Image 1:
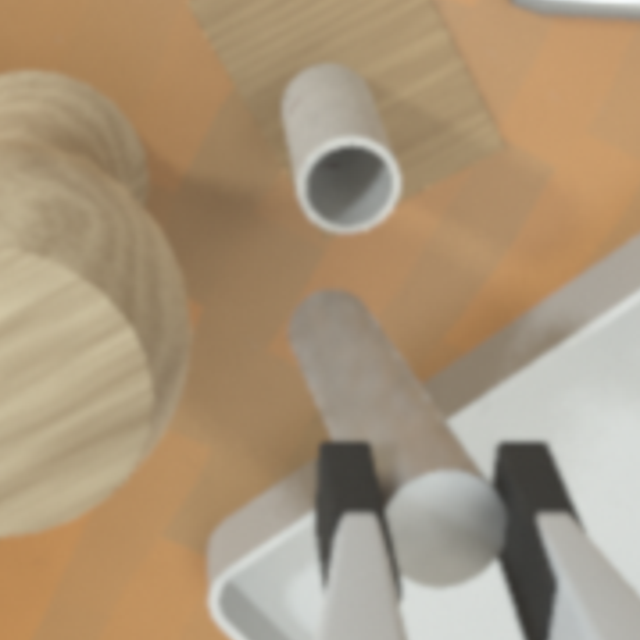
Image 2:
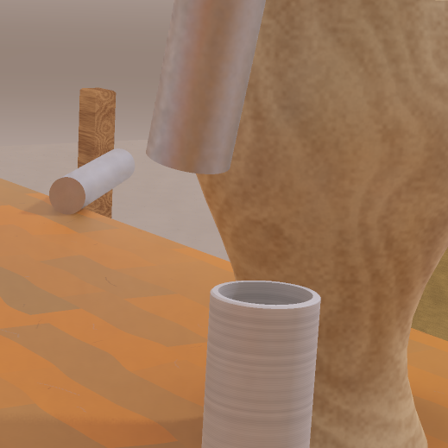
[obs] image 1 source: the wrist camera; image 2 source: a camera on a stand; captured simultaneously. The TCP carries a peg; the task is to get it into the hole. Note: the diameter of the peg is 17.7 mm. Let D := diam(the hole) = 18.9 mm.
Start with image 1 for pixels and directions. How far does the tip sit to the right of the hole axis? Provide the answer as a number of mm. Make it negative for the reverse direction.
-10.7
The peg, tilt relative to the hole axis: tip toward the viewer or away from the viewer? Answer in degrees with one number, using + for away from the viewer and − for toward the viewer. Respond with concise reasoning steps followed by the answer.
If it were straight, the peg would be seen about 28° from end-on
It's seen about 18° from end-on
Its tail end leans 28 - 18 = 10° toward the viewer, so its tip points away from the viewer
=> 10
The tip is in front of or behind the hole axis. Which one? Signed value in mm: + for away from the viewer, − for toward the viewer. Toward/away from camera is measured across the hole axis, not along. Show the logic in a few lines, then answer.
Image 1: tip at [330, 330], hole at [349, 186]
Image 2: tip at [187, 159], hole at [265, 292]
Let g be the gap along the axis, d the offset away from image 1's camera, and s the offset to the right in image 1
s ≈ -10.7 mm
In image 1 it looks 27.5 mm out along the axis: 0.38 g + 0.92 d + 0.04 s = 27.5
In image 2 it looks 26.6 mm out along the axis: 0.97 g + 0.05 d - 0.23 s = 26.6
Solving: g = 23.8 mm, d = 20.5 mm
=> 20.5
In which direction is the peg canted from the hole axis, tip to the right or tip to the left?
left
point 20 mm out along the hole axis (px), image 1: [359, 222]
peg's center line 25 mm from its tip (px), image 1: [350, 365]
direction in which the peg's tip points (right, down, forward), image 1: [-0.05, -0.29, 0.96]
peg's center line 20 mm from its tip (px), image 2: [206, 65]
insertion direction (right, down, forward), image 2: [-0.03, 0.97, 0.26]
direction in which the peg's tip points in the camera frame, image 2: [-0.16, 0.90, 0.40]
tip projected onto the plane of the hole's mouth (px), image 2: [182, 271]
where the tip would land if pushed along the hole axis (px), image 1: [320, 281]
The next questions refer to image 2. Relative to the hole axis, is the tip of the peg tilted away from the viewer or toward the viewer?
away
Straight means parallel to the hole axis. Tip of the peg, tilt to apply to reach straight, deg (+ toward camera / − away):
8°
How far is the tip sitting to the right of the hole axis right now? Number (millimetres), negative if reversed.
-17.2
